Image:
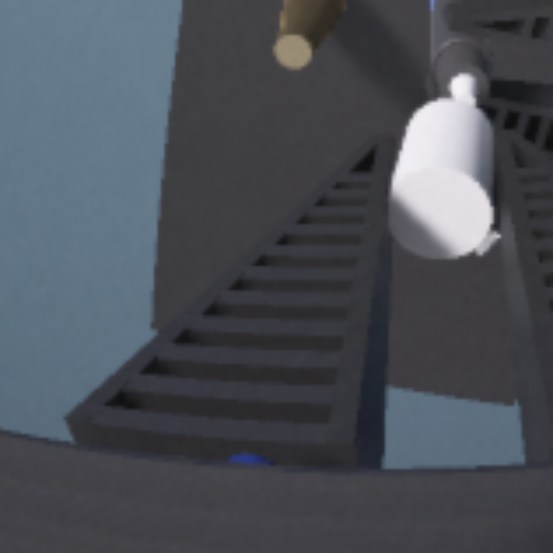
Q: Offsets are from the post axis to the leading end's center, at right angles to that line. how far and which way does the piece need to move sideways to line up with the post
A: 3.7 mm right

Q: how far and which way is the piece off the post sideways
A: 3.7 mm left

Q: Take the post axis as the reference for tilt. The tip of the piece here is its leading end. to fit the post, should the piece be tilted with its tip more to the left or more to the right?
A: left
